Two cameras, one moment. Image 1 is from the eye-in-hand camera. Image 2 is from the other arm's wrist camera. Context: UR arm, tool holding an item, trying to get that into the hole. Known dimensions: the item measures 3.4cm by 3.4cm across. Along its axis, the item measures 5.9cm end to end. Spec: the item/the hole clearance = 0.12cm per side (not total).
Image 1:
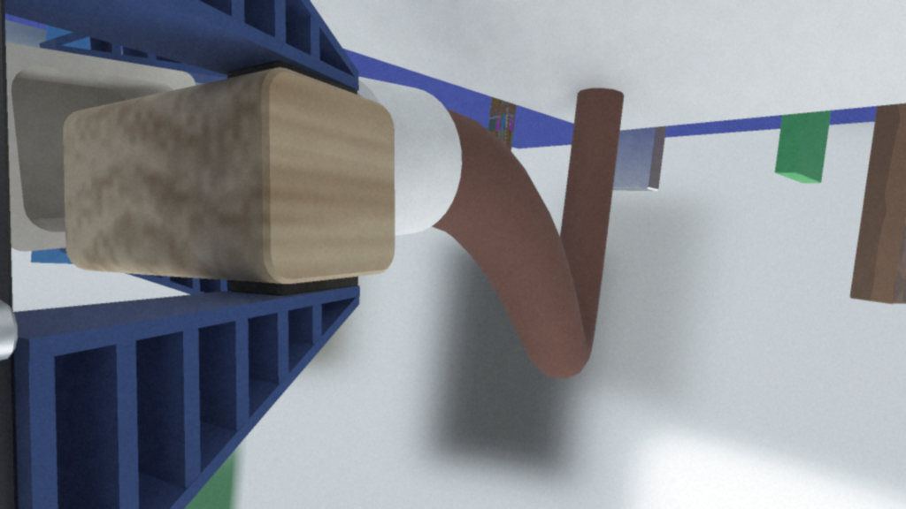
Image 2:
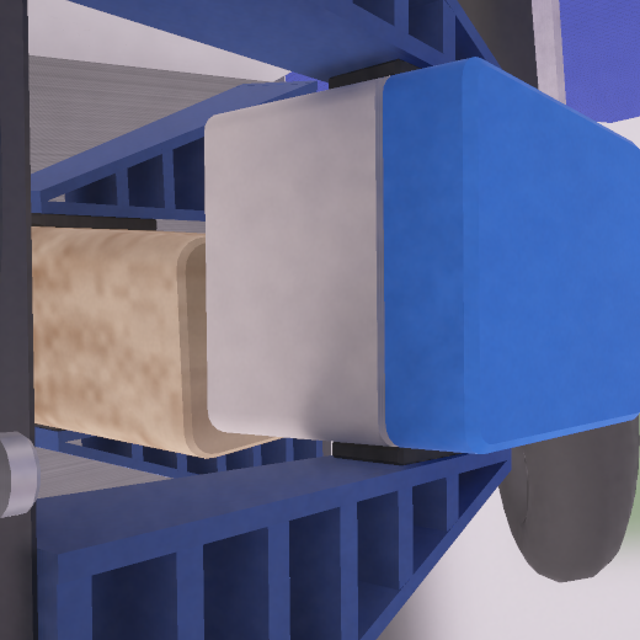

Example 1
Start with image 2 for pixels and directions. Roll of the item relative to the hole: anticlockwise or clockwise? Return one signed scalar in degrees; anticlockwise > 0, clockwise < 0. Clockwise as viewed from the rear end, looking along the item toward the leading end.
-5.8
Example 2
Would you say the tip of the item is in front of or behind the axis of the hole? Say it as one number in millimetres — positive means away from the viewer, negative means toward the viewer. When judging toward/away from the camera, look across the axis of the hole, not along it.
-2
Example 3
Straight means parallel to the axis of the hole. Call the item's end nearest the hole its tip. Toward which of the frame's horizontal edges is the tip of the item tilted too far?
Toward the bottom edge
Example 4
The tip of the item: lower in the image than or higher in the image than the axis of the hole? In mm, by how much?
9 mm lower
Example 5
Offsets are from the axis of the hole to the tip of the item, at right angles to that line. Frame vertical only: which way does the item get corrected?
Toward the top
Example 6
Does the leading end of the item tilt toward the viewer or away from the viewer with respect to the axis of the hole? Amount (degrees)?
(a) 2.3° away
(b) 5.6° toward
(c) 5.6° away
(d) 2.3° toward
c
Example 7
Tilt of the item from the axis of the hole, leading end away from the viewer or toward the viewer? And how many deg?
5.6° away
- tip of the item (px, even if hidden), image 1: (145, 195)
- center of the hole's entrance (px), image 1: (111, 153)
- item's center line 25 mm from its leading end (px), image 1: (216, 190)
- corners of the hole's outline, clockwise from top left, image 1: (7, 61), (182, 85), (189, 222), (26, 234)
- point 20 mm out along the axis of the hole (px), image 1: (153, 154)
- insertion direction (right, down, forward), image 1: [-0.82, -0.12, 0.55]
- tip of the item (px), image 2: (279, 341)
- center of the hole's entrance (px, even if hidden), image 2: (338, 283)
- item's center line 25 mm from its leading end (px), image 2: (173, 328)
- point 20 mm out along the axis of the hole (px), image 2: (256, 287)
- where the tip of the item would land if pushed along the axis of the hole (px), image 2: (332, 341)
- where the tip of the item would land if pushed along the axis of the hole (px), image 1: (120, 191)
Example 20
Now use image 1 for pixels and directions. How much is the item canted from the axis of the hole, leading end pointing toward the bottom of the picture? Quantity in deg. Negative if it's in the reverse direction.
5.9
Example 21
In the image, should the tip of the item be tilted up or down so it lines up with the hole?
up
